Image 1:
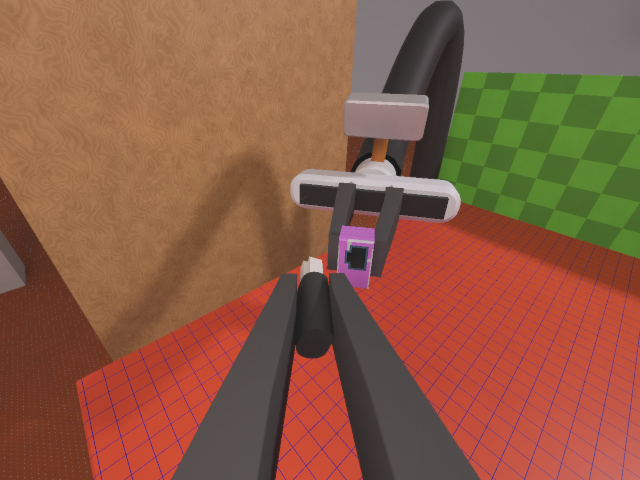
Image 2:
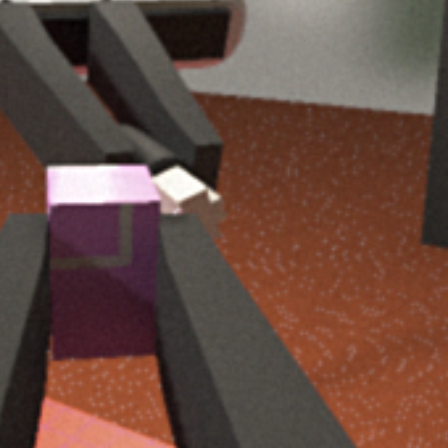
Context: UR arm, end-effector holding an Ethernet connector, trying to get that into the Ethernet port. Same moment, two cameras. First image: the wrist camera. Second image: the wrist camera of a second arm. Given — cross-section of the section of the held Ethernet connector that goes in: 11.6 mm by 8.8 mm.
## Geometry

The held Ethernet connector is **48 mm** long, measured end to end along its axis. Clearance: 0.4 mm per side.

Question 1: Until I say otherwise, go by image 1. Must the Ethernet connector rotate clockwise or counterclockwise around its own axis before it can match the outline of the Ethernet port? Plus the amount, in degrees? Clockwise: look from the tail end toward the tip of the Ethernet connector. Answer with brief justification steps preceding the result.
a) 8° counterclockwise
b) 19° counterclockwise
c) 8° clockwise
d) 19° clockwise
Across its tip, its midline runs from (303, 264) to (320, 269)
Matched to the Ethernet port, that would run from (303, 266) to (320, 266)
So it's rolled about 19° clockwise
=> b
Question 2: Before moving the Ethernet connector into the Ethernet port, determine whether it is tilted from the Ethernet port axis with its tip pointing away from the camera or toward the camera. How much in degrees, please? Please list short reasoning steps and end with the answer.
Tip at (312, 266)
30 mm back along its center line: (313, 308)
If it were straight, that would be at (298, 304)
The difference has a component of 1.4 px away from the camera
At about 1.8 px/mm, that's 1.4 / 1.8 = 0.8 mm
Its tail end leans asin(0.8 / 30) = 2° that way, so its tip points toward the camera
=> toward, 2°
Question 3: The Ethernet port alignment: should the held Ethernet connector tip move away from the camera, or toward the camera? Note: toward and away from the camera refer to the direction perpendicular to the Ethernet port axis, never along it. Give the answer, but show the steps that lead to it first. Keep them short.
Image 1: tip at (312, 266), Ethernet port at (358, 258)
Image 2: tip at (200, 219), Ethernet port at (87, 215)
Let g be the gap along the axis, d the offset away from image 1's camera, and s the offset to the right in image 1
s ≈ -22.2 mm
In image 1 it looks 6.8 mm out along the axis: 0.51 g + 0.85 d + 0.13 s = 6.8
In image 2 it looks -4.8 mm out along the axis: 0.41 g - 0.91 d + 0.02 s = -4.8
Solving: g = 6.3 mm, d = 7.6 mm
=> toward
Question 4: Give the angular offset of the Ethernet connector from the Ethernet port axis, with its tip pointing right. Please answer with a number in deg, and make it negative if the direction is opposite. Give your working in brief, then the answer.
Tip at (312, 266)
30 mm back along its center line: (313, 308)
If it were straight, that would be at (298, 304)
The difference has a component of 15.3 px right
At about 2.36 px/mm, that's 15.3 / 2.36 = 6.5 mm
Its tail end leans asin(6.5 / 30) = 13° that way, so its tip points left
=> -13
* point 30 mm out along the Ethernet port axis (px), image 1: (354, 294)
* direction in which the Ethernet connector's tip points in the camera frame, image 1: [-0.04, -0.51, 0.86]
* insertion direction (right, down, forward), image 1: [0.17, -0.45, 0.88]
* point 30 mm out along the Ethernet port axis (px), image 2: (77, 161)
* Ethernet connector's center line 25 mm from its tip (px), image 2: (154, 182)
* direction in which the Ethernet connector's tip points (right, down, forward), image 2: [0.30, 0.24, -0.92]
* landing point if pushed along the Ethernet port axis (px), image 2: (207, 233)
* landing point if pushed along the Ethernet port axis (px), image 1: (314, 260)
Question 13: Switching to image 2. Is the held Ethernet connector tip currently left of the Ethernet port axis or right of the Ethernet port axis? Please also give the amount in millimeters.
right, 20.2 mm
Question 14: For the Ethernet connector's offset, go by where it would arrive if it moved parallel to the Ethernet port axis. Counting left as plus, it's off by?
-20.2 mm
